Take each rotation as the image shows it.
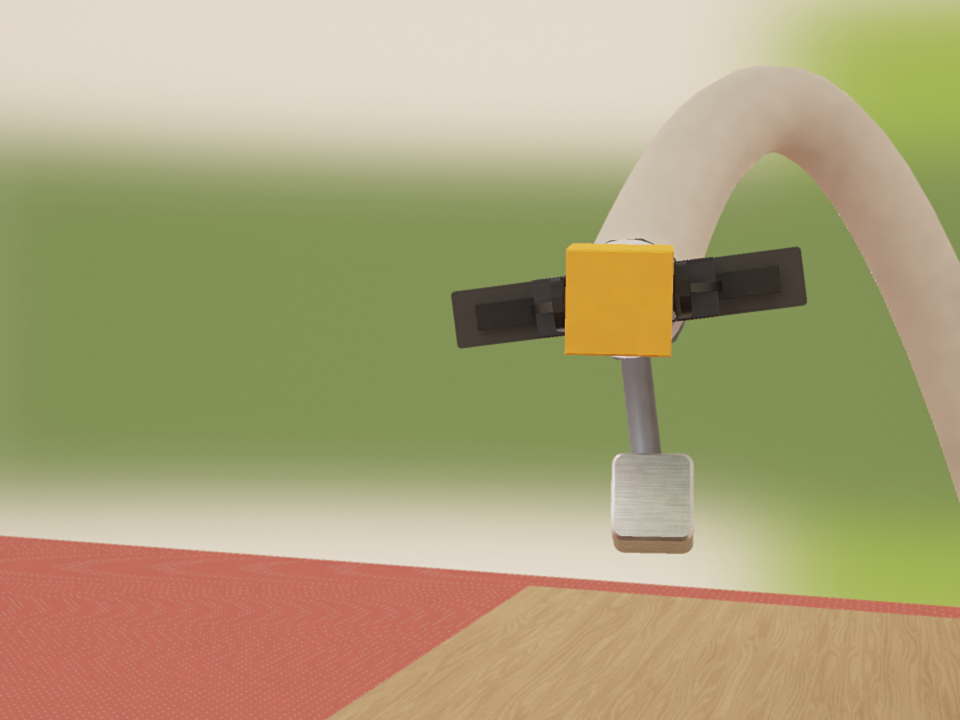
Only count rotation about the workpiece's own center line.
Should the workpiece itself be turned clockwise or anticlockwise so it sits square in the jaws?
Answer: Anticlockwise

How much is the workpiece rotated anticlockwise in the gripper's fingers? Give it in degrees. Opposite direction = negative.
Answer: -8
